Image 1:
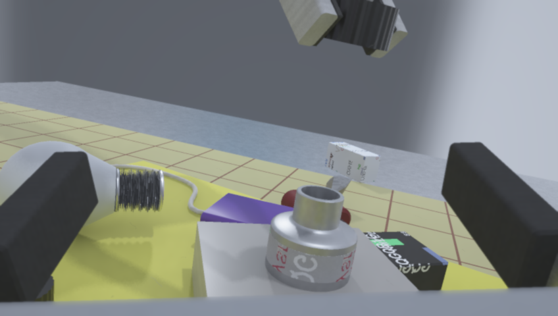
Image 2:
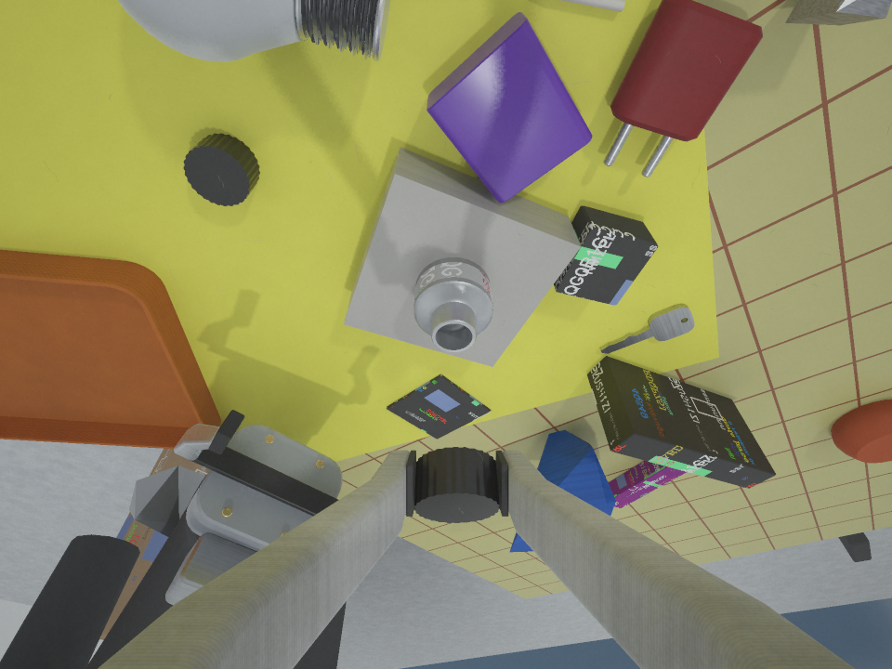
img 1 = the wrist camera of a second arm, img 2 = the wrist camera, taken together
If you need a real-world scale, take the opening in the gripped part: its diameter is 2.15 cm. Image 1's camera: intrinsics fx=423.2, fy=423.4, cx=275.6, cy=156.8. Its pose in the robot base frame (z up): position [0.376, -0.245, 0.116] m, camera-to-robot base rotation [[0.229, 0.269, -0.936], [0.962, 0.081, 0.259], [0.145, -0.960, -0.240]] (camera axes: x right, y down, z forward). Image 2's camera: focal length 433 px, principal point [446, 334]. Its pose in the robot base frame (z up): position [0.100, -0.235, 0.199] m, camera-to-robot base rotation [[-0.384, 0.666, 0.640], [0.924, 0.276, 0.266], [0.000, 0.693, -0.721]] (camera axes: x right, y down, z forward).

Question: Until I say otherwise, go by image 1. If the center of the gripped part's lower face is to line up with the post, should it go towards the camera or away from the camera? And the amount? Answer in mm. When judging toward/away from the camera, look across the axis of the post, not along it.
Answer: 1.5 mm away
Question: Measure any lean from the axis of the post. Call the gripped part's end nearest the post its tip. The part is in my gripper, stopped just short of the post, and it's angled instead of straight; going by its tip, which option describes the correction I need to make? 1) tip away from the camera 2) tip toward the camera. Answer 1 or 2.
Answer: 2
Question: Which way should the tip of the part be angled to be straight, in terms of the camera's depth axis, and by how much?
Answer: Toward the camera, 3°
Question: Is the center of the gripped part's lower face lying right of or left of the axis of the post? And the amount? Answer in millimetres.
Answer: 1.5 mm right
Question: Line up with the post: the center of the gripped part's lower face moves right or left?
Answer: left
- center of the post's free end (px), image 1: [320, 192]
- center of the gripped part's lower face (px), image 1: [351, 43]
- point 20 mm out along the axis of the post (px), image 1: [329, 146]
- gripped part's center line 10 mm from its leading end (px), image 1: [358, 15]
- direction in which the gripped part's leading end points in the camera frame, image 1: [-0.20, 0.93, 0.30]
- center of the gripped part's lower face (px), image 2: [455, 465]
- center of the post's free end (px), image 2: [453, 337]
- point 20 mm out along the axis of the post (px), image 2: [454, 371]
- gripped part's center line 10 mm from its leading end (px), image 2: [456, 494]
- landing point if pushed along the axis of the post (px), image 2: [453, 340]
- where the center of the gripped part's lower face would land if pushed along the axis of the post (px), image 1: [323, 194]
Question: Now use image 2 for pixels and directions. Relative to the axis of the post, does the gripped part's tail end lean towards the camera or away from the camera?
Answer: away
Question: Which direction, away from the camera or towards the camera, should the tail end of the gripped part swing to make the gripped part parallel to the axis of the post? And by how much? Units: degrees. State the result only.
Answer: 5° towards
